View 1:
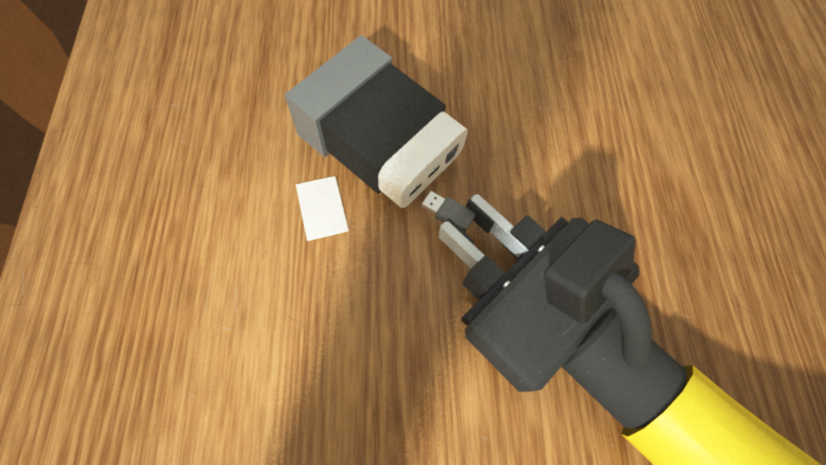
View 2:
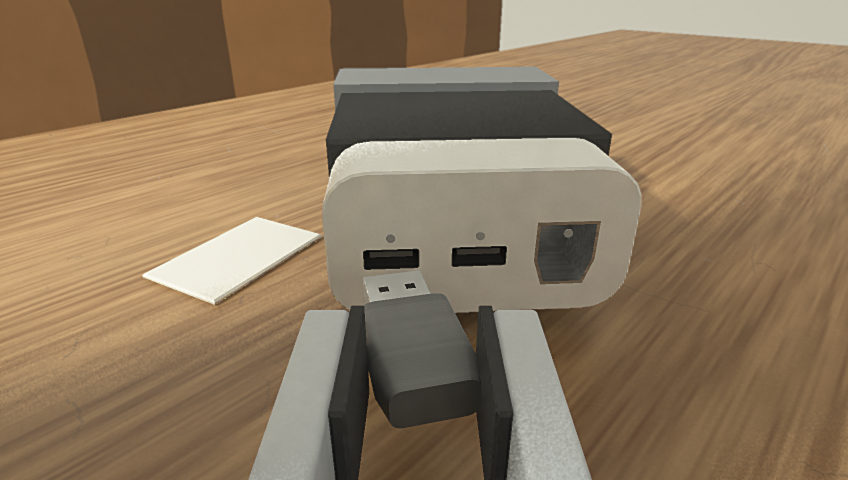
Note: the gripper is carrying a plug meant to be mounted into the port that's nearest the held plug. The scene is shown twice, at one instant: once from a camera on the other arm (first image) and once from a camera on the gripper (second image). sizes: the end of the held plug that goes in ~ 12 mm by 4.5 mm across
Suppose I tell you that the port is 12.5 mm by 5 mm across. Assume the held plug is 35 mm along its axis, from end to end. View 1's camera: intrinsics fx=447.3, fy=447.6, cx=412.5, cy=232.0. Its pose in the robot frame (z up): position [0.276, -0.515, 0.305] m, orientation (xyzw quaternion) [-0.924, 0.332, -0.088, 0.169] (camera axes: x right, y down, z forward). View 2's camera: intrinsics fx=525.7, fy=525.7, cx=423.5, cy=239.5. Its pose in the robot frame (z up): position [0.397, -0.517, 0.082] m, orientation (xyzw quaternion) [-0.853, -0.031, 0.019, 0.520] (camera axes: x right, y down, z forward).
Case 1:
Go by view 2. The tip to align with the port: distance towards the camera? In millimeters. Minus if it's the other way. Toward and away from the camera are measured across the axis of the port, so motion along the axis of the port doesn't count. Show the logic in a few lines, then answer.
View 2: tip at (392, 282), port at (391, 259)
View 1: tip at (426, 198), port at (415, 189)
Let g be the gap along the axis, d the offset away from view 2's camera, and s the offset to the right in view 2
s ≈ 0.0 mm
In view 2 it looks 4.8 mm out along the axis: 0.49 g + 0.87 d = 4.8
In view 1 it looks 9.6 mm out along the axis: 0.96 g + 0.25 d + 0.11 s = 9.6
Solving: g = 10.0 mm, d = -0.1 mm
Answer: -0.1

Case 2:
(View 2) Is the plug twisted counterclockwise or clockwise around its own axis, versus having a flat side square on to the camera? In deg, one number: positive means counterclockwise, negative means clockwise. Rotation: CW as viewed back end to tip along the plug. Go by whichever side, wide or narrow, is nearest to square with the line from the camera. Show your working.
Across its tip, its midline runs from (363, 286) to (420, 278)
Square to the camera, that would run from (364, 292) to (419, 272)
So it's rolled about 15° clockwise
Answer: -15

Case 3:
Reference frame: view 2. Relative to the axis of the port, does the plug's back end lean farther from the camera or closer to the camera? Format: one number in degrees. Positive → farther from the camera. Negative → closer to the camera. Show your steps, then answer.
If it were straight, the plug would be seen about 32° from end-on
It's seen about 33° from end-on
Its back end leans 33 - 32 = 1° farther from the camera, so its tip points closer to the camera
Answer: 1

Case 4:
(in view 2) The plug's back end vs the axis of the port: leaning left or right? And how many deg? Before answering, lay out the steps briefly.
Tip at (392, 282)
30 mm back along its center line: (427, 380)
If it were straight, that would be at (394, 383)
The difference has a component of 32.9 px right
At about 6.35 px/mm, that's 32.9 / 6.35 = 5.2 mm
Its back end leans asin(5.2 / 30) = 10° that way, so its tip points left
Answer: right, 10 deg

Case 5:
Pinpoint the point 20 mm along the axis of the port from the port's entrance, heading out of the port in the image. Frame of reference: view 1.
(437, 207)

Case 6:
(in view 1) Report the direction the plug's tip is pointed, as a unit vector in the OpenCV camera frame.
[-0.85, -0.51, 0.15]

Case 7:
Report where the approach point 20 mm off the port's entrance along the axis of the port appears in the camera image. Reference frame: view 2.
(392, 310)

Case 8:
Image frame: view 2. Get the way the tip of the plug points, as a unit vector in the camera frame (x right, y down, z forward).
[-0.24, -0.45, 0.86]

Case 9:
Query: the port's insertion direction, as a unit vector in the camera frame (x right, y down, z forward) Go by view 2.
[-0.07, -0.46, 0.89]

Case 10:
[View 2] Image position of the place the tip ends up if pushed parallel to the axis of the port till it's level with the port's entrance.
(391, 258)

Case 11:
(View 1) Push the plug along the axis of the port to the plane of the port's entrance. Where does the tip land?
(415, 189)

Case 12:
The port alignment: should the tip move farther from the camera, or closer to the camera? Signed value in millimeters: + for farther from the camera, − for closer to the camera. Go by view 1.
0.1

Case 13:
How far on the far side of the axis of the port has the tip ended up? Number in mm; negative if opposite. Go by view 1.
-0.1
